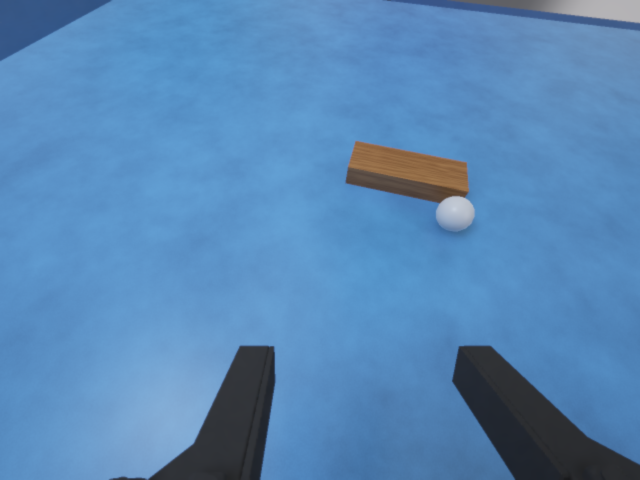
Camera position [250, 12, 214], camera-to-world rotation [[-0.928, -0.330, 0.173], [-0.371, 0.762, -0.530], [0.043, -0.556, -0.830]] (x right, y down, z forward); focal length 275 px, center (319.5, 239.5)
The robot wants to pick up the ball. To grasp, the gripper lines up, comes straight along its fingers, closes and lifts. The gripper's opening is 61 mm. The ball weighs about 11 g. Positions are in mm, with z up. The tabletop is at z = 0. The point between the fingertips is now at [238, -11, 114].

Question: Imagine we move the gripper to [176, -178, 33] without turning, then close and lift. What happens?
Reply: The fingers miss it, and close on air.

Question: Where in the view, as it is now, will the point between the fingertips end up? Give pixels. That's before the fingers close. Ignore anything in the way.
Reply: [471, 216]

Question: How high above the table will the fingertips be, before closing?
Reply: 33 mm
